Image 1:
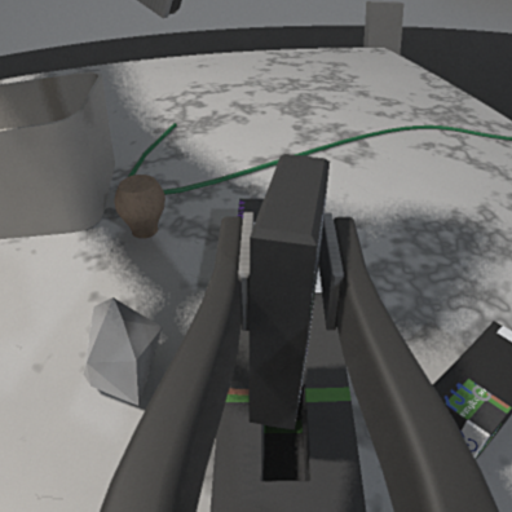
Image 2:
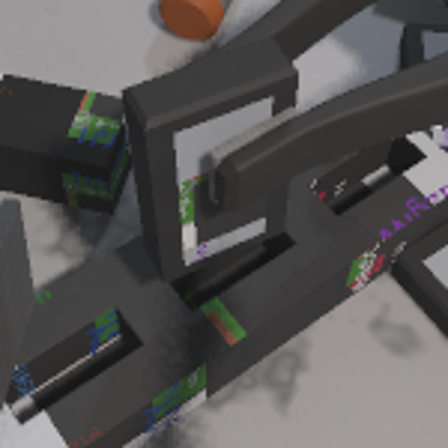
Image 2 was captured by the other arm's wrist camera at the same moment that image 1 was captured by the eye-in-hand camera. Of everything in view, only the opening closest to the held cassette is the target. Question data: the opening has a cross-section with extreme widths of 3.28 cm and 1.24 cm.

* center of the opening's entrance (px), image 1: x=285, y=429

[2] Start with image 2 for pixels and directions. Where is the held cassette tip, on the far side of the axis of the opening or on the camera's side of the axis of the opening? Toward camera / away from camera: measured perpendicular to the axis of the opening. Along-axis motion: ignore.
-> camera's side

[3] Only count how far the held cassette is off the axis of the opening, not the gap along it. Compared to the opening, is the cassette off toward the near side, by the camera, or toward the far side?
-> Toward the near side, 4.5 mm.
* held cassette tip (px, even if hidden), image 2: x=215, y=242

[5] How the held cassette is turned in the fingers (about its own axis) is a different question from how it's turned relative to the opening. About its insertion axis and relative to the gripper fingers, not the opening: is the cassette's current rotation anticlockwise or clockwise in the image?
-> clockwise

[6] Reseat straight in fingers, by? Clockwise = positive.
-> -10°

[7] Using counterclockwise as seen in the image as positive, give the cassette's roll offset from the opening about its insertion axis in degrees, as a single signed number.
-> -10
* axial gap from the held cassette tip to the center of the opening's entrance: 15.8 mm
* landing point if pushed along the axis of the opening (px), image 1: x=280, y=411
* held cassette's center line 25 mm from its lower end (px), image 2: x=213, y=179

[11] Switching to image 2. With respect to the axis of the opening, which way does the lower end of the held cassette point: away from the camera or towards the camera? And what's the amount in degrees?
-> 1 degree towards

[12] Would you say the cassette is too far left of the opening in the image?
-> Yes

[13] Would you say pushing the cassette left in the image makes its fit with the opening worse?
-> Yes
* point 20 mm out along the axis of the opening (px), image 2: x=232, y=217
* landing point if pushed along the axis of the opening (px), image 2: x=214, y=274
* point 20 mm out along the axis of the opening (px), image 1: x=286, y=387
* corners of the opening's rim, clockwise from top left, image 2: x=163, y=275, x=266, y=210, x=295, y=243, x=192, y=311

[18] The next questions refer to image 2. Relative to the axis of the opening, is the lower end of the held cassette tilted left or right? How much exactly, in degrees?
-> 1 degree right
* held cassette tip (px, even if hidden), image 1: x=281, y=379
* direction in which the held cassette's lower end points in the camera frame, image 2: [-0.01, 0.59, 0.81]
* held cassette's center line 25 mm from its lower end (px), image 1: x=287, y=312
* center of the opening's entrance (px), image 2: x=230, y=259
